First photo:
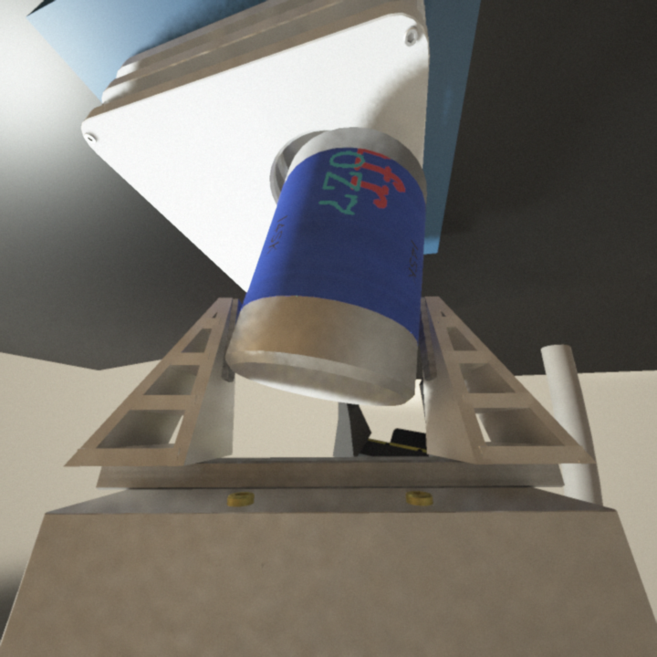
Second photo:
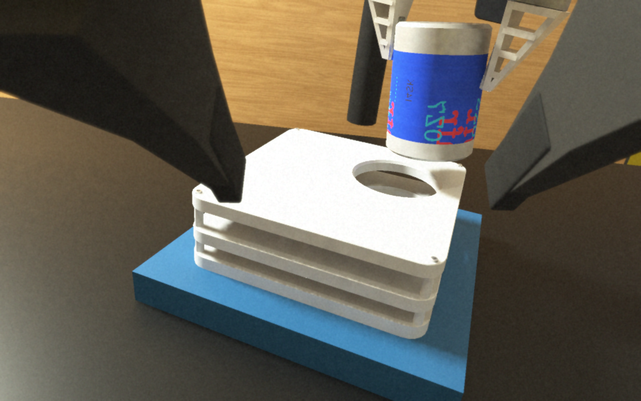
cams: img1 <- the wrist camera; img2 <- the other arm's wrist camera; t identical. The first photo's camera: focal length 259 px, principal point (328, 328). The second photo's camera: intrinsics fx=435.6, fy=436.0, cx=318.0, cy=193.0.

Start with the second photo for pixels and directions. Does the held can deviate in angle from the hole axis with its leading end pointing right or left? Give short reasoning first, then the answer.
Leading end at (428, 149)
50 mm back along its center line: (437, 69)
If it were straight, that would be at (445, 70)
The difference has a component of 8.0 px left
At about 1.71 px/mm, that's 8.0 / 1.71 = 4.7 mm
Its rear end leans asin(4.7 / 50) = 5° that way, so its leading end points right
Answer: right

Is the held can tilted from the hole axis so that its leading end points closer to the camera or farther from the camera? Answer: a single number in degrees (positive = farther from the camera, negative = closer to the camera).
-2

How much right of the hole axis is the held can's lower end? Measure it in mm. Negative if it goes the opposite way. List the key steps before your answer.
Leading end at (428, 149), hole at (396, 177)
Gap along the axis ≈ 18.8 mm
Pushed straight in, it lands at (422, 176)
Its miss has a component of 24.6 px right
Scale that way ≈ 1.55 px/mm
Offset = 24.6 / 1.55 = 15.9 mm
Answer: 15.9

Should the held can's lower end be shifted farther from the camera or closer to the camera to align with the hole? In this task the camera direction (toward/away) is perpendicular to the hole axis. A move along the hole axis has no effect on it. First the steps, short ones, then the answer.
The second photo: leading end at (428, 149), hole at (396, 177)
The first photo: leading end at (354, 197), hole at (330, 194)
Let g be the gap along the axis, d the offset away from the second photo's camera, and s the offset to the right in the second photo
s ≈ 15.9 mm
In the second photo it looks 21.1 mm out along the axis: 0.92 g + 0.38 d - 0.01 s = 21.1
In the first photo it looks 0.1 mm out along the axis: 0.66 g - 0.68 d - 0.33 s = 0.1
Solving: g = 18.8 mm, d = 10.4 mm
Answer: closer
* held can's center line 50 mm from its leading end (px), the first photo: (333, 308)
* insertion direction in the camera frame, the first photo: [0.08, -0.93, 0.37]
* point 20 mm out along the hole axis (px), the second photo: (402, 148)
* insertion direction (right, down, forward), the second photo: [-0.10, 0.89, 0.44]
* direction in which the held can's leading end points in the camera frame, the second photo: [-0.02, 0.92, 0.39]
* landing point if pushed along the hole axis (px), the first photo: (356, 165)
